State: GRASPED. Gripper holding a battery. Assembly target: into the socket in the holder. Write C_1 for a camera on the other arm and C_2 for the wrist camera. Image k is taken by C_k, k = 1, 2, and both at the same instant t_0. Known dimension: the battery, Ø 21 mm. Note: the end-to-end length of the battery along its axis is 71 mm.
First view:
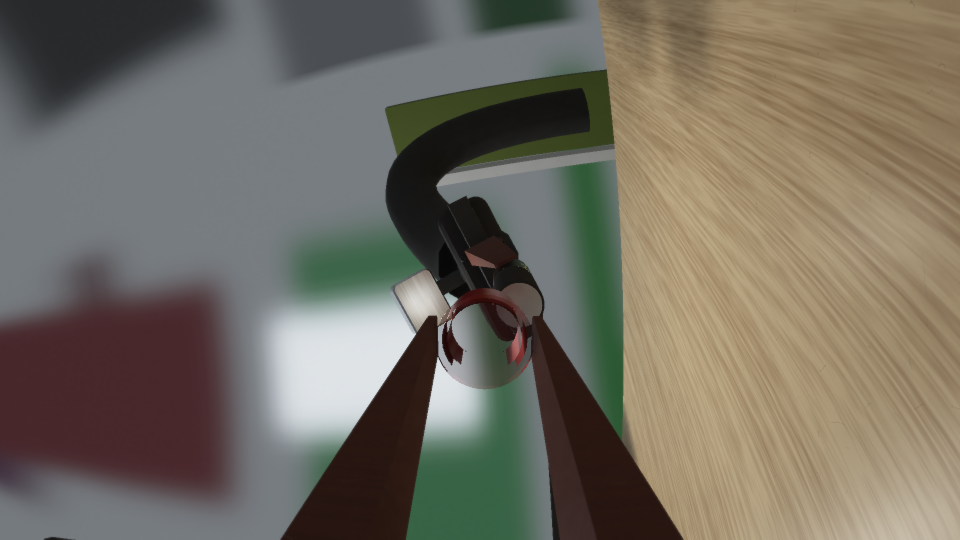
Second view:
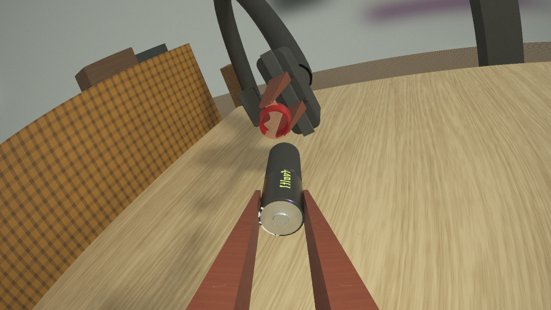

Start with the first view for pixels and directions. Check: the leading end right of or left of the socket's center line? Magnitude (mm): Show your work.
Leading end at (519, 305), socket at (484, 325)
Gap along the axis ≈ 39.0 mm
Pushed straight in, it lands at (527, 327)
Its miss has a component of 42.9 px right
Scale that way ≈ 3.05 px/mm
Offset = 42.9 / 3.05 = 14.1 mm
Answer: right, 14.1 mm
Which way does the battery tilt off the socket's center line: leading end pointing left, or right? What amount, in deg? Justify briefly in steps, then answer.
Leading end at (519, 305)
50 mm back along its center line: (513, 283)
If it were straight, that would be at (512, 287)
The difference has a component of 1.1 px right
At about 1.95 px/mm, that's 1.1 / 1.95 = 0.6 mm
Its tail end leans asin(0.6 / 50) = 1° that way, so its leading end points left
Answer: left, 1 deg
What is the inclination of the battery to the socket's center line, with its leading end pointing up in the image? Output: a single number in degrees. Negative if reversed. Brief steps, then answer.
Leading end at (519, 305)
50 mm back along its center line: (513, 283)
If it were straight, that would be at (512, 287)
The difference has a component of 4.1 px up in the image
At about 1.93 px/mm, that's 4.1 / 1.93 = 2.1 mm
Its tail end leans asin(2.1 / 50) = 2° that way, so its leading end points down in the image
Answer: -2
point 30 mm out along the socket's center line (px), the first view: (484, 308)
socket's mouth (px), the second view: (274, 124)
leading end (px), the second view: (284, 156)
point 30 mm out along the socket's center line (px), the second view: (273, 135)
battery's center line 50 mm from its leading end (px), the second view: (282, 195)
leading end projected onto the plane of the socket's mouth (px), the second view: (283, 139)
